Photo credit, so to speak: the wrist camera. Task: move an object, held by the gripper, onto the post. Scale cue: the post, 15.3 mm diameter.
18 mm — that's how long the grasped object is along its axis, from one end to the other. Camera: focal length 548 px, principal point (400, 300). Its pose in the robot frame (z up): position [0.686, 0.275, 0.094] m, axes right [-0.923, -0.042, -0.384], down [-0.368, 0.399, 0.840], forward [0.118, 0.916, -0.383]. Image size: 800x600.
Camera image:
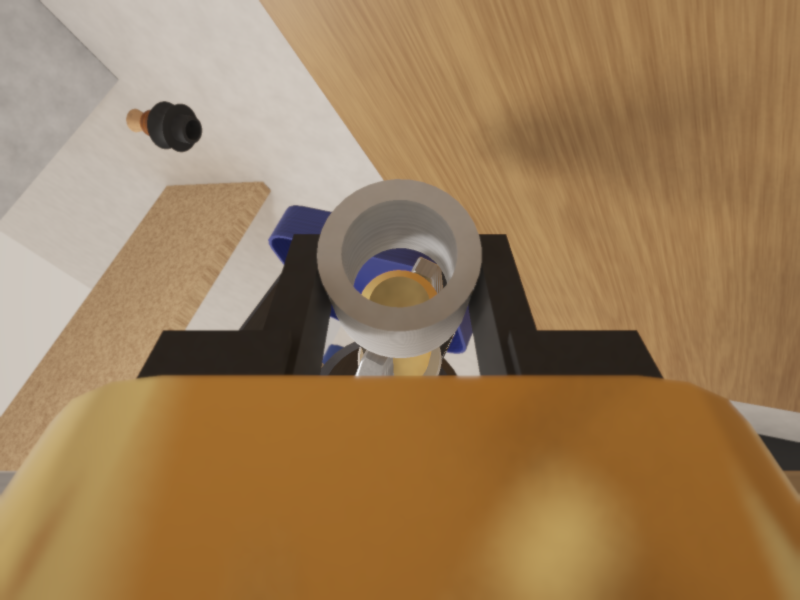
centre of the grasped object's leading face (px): (400, 291)
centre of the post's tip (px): (399, 305)
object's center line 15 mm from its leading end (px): (399, 260)
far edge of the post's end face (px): (399, 276)
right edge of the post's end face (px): (430, 305)
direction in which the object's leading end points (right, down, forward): [0.01, 0.31, 0.95]
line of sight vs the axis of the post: 17°
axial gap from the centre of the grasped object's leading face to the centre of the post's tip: 2.8 mm
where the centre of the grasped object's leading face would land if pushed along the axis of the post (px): (400, 296)
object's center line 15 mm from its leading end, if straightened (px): (400, 260)
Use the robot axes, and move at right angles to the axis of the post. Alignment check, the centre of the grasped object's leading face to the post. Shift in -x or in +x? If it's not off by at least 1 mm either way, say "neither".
neither
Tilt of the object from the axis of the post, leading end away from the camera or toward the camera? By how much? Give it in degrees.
0°
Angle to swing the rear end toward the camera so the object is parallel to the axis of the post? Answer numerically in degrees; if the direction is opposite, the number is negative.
0
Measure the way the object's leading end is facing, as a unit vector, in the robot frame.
[-0.01, 0.99, -0.11]
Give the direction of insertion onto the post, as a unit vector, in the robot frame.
[0.00, 0.99, -0.11]
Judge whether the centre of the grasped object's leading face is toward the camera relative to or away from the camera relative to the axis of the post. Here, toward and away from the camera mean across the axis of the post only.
away
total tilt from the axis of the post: 1°
